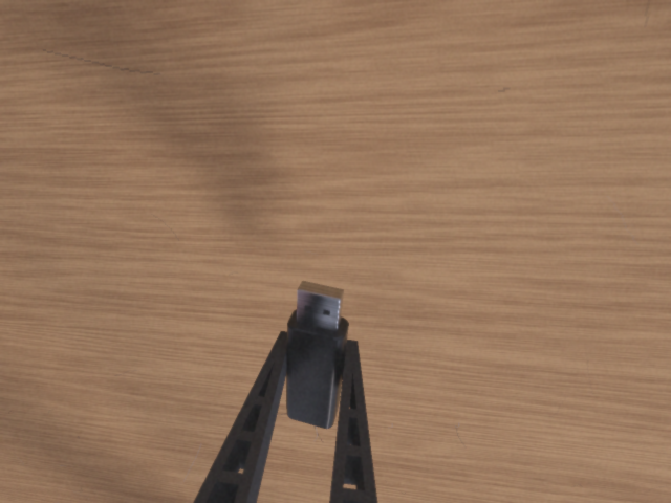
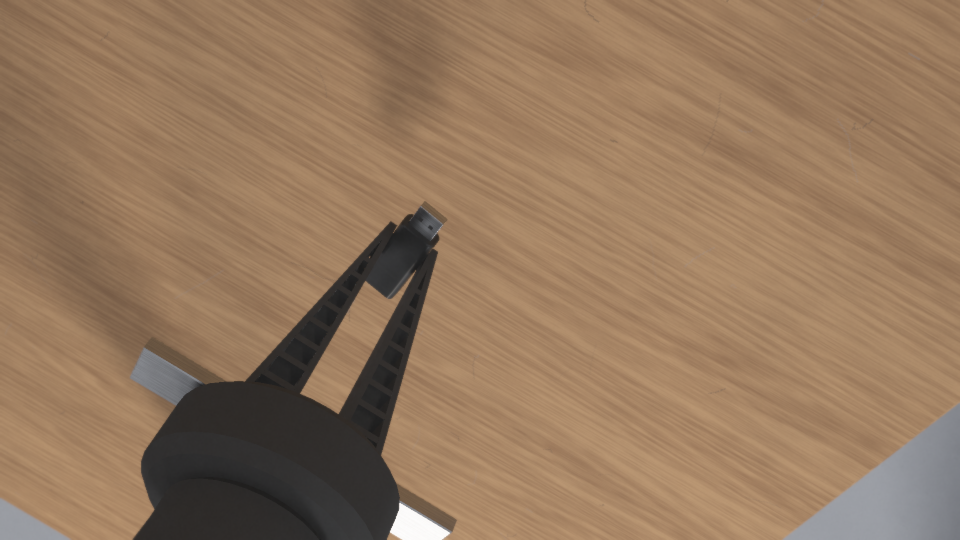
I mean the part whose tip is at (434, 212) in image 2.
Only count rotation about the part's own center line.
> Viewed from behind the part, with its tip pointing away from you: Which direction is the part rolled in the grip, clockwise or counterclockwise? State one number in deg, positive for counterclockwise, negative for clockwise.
9.1
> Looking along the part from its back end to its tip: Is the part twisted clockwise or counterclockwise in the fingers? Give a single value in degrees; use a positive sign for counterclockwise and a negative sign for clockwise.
9.1
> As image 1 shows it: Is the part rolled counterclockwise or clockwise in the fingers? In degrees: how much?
Clockwise, 9.1 deg
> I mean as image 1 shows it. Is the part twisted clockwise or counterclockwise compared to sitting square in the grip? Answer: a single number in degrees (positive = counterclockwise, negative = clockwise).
-9.1
